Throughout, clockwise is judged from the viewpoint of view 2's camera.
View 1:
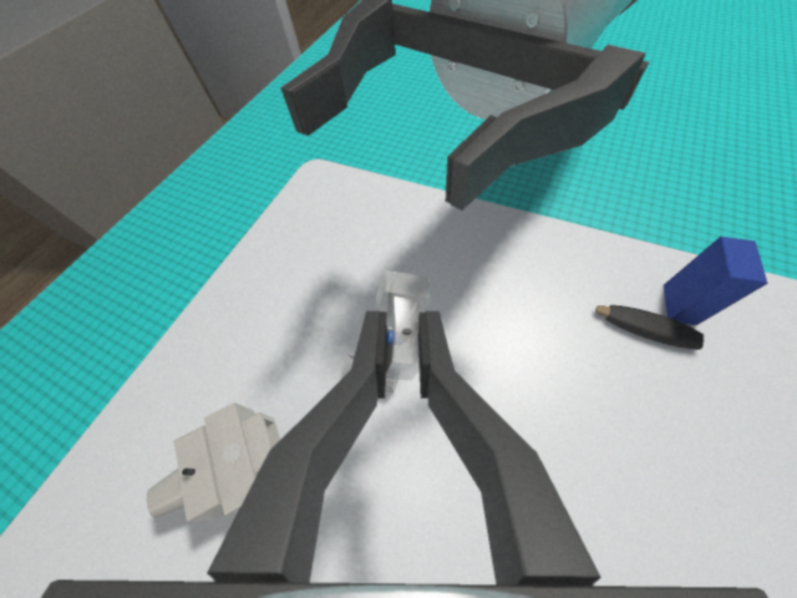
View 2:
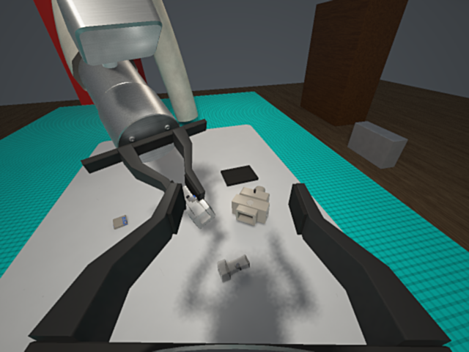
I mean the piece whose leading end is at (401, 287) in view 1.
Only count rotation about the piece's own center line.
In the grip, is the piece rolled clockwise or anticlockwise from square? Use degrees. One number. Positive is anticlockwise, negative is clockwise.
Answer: 14
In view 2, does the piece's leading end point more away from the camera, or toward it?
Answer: toward
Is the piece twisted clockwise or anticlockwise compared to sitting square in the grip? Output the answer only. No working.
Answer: anticlockwise
